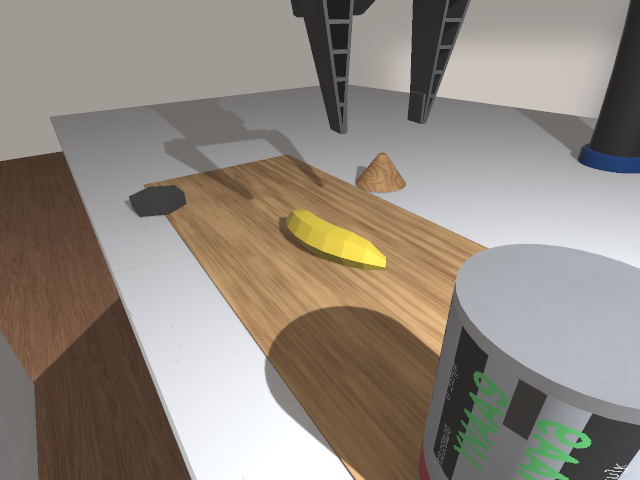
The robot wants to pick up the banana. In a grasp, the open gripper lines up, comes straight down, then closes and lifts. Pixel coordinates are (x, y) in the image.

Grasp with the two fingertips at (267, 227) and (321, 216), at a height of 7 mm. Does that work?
Yes
